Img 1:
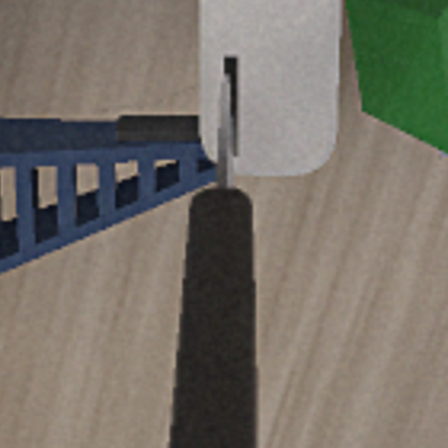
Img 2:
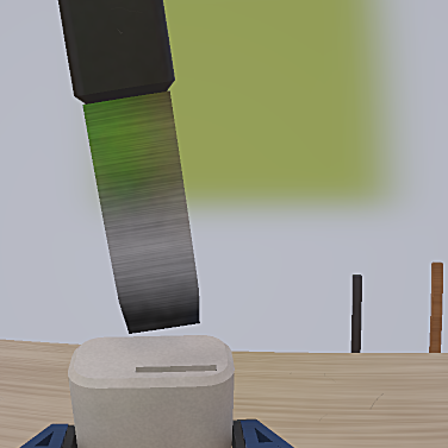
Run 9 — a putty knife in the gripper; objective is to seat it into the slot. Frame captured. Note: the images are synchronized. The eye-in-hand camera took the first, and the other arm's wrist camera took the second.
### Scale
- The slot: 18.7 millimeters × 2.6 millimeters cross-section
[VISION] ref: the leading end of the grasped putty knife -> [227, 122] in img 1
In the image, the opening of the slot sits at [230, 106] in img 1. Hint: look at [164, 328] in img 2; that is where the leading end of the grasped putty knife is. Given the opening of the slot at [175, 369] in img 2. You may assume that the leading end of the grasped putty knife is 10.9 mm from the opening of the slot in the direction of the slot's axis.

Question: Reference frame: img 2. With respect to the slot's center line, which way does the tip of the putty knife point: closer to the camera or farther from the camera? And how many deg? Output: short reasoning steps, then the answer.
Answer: If it were straight, the putty knife would be seen about 62° from end-on
It's seen about 64° from end-on
Its tail end leans 64 - 62 = 2° farther from the camera, so its tip points closer to the camera
Final answer: closer, 2°
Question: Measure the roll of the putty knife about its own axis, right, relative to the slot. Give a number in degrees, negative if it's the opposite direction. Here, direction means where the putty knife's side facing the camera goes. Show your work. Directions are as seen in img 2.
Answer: Across its tip, its midline runs from [129, 333] to [199, 322]
Matched to the slot, that would run from [129, 332] to [199, 323]
So it's rolled about 2° right
Final answer: 2
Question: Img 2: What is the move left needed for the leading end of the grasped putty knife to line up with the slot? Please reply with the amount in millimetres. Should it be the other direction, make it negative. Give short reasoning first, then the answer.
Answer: Tip at [164, 328], slot at [175, 369]
Gap along the axis ≈ 10.9 mm
Pushed straight in, it lands at [165, 369]
Its miss has a component of 10.2 px left
Scale that way ≈ 4.33 px/mm
Offset = 10.2 / 4.33 = 2.4 mm
Final answer: -2.4
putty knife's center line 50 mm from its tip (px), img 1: [223, 250]
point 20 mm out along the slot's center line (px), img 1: [226, 162]
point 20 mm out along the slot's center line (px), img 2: [173, 290]
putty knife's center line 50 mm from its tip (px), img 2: [127, 102]
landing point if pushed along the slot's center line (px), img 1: [230, 94]
